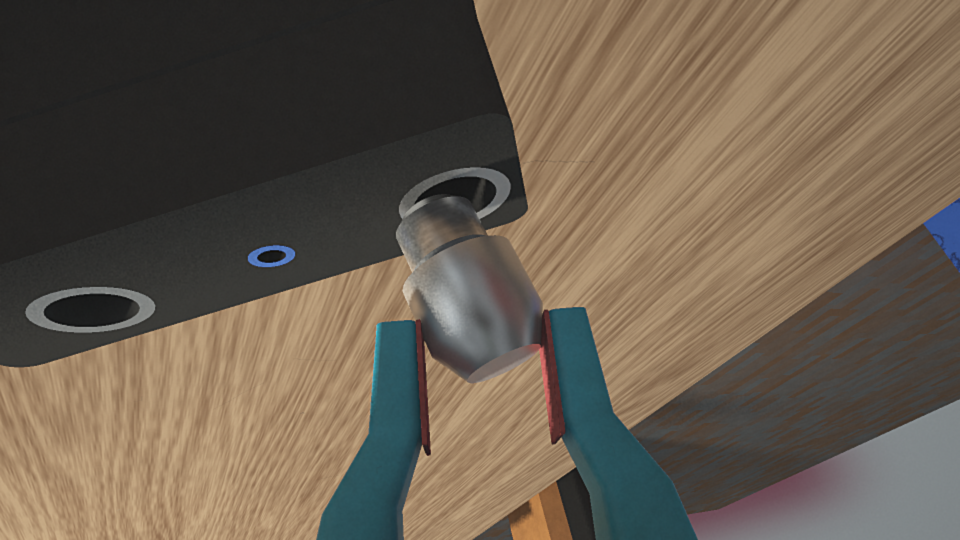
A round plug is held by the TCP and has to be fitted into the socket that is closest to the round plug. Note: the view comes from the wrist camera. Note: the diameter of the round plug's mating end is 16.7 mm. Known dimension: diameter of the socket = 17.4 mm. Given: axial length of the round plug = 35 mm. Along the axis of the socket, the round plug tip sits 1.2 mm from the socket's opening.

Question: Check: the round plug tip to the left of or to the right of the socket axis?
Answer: Left

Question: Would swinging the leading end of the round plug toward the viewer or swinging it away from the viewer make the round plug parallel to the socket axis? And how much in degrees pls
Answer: Away, 1 degree

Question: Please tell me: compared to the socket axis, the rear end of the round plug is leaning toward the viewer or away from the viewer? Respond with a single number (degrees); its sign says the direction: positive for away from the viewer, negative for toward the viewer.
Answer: 1

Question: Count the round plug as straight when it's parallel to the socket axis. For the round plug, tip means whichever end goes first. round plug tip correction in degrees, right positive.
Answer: 11

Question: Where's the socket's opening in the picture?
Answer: (455, 200)

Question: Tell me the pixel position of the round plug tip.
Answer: (429, 211)

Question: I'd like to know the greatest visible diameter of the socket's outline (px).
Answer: 85 px

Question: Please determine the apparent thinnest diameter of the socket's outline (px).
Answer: 41 px

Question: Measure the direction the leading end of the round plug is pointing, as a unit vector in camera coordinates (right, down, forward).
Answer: [-0.42, -0.84, 0.35]

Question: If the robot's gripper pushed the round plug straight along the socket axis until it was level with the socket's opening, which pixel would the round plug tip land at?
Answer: (428, 206)
